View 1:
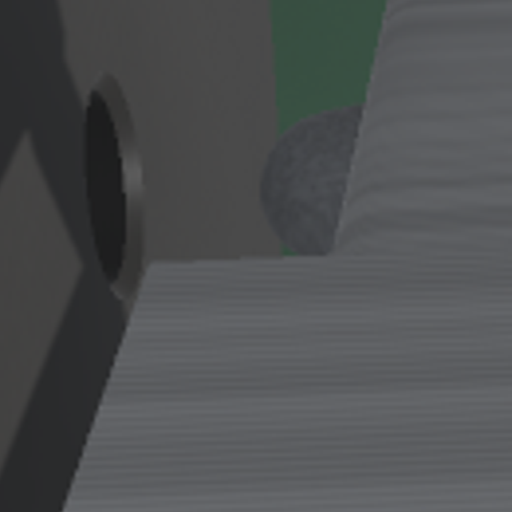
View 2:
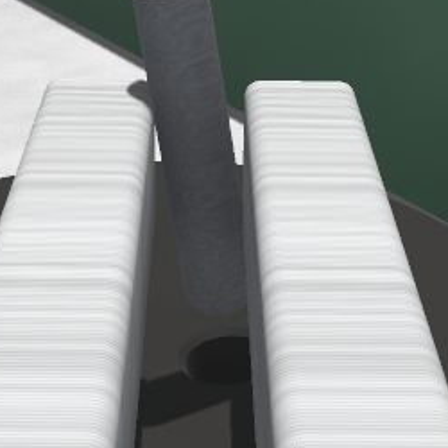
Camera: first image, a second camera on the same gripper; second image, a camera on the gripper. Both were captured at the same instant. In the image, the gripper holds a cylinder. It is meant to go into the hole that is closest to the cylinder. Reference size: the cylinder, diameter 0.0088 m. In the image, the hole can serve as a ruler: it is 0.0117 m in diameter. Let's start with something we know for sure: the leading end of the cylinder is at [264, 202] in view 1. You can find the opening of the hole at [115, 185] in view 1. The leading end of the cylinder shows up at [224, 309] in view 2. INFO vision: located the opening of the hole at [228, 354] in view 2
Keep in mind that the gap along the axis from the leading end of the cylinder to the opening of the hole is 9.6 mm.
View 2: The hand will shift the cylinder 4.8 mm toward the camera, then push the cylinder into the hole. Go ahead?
No. That move goes the wrong way. Tilt the cylinder's rear end 5° right, pivoting on its tip. Shift the cylinder 4.8 mm away from the camera. Then push it straight in.
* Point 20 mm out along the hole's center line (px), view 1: [450, 145]
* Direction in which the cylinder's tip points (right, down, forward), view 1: [-0.98, 0.20, 0.07]
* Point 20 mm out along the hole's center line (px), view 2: [219, 217]
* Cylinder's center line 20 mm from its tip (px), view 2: [199, 165]
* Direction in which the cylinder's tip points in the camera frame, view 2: [0.15, 0.95, 0.29]
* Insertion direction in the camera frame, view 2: [0.06, 0.96, 0.29]
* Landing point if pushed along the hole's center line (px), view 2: [228, 375]
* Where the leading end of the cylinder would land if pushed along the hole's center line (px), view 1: [100, 221]
